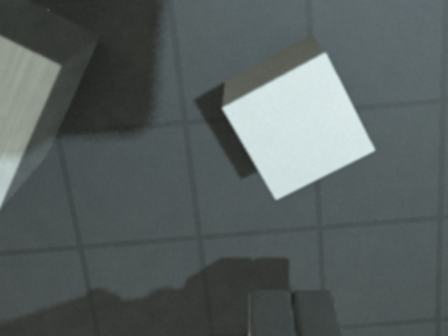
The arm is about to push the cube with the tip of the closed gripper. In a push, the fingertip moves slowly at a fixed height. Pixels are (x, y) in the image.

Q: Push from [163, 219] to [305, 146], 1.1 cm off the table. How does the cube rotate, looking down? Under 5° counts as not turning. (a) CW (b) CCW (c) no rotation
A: b
